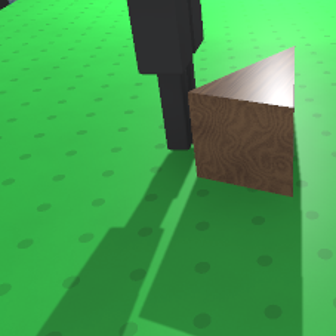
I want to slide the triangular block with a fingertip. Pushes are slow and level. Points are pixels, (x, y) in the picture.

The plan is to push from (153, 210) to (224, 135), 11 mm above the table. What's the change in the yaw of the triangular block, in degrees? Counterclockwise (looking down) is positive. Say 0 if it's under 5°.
-56
